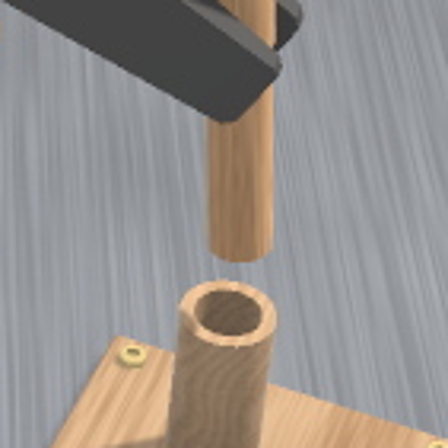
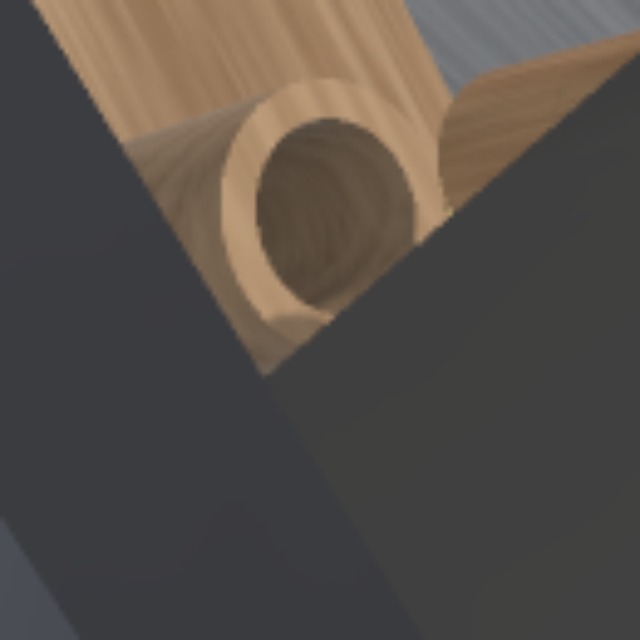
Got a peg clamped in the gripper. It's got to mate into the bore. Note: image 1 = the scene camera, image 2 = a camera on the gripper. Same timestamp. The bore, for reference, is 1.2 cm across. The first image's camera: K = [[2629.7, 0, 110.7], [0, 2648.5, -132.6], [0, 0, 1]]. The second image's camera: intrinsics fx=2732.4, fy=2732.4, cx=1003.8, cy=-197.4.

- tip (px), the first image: [239, 242]
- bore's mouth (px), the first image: [228, 312]
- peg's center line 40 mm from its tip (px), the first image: [239, 44]
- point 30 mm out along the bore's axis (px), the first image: [245, 175]
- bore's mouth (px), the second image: [338, 216]
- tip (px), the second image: [517, 162]
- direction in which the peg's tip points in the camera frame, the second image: [-0.72, 0.23, 0.66]
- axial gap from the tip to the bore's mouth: 15.8 mm
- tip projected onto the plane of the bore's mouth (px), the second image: [344, 212]
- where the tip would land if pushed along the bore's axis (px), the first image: [230, 313]
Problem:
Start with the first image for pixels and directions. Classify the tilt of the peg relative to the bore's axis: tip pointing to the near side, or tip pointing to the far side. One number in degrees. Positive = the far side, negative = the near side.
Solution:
-1
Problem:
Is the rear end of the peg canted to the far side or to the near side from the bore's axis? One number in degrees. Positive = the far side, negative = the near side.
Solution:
+1
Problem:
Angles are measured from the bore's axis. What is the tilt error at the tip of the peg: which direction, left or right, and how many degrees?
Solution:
Right, 6°
